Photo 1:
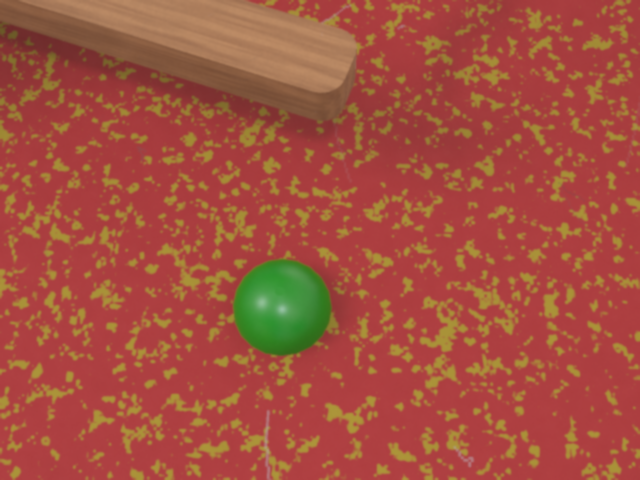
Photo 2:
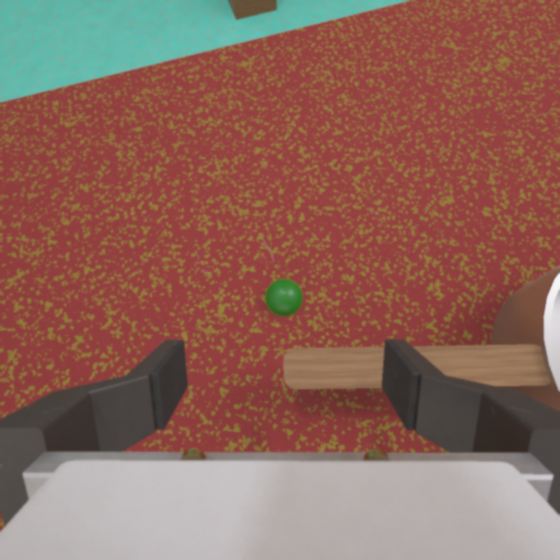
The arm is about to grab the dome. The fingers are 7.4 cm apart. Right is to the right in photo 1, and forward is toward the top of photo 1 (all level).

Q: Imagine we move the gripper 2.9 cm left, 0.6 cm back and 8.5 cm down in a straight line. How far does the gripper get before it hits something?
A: About 5.6 cm
